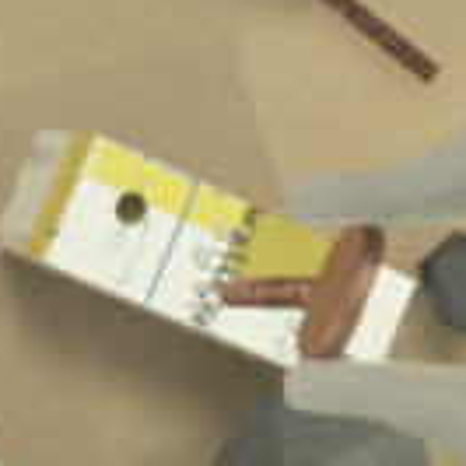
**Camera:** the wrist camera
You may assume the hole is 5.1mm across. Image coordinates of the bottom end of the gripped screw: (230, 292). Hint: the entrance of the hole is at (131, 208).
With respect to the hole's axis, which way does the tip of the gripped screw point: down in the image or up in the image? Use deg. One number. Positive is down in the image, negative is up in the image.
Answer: 5
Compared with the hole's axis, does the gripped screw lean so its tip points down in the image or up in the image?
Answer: down
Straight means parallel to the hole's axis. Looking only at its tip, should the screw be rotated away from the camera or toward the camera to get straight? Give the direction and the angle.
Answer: Toward the camera, 2°
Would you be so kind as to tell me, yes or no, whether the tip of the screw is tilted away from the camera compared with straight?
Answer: Yes
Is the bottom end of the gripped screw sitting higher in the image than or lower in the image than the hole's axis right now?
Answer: lower
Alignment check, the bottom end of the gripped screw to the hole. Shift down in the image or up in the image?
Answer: up
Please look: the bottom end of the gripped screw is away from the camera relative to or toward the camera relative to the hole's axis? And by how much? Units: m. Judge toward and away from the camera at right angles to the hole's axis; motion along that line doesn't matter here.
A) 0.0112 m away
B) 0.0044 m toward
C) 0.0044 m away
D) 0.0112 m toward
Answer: C
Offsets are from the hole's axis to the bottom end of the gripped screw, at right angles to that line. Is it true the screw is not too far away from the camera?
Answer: No
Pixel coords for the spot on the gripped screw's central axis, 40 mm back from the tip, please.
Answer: (343, 293)
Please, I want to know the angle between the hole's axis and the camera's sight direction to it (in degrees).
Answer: 17°
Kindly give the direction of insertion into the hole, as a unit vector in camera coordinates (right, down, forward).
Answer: [-0.33, -0.10, 0.94]
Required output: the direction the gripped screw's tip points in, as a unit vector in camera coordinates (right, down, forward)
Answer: [-0.31, -0.01, 0.95]
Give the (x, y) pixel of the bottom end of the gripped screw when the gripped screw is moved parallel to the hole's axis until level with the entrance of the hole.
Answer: (146, 268)
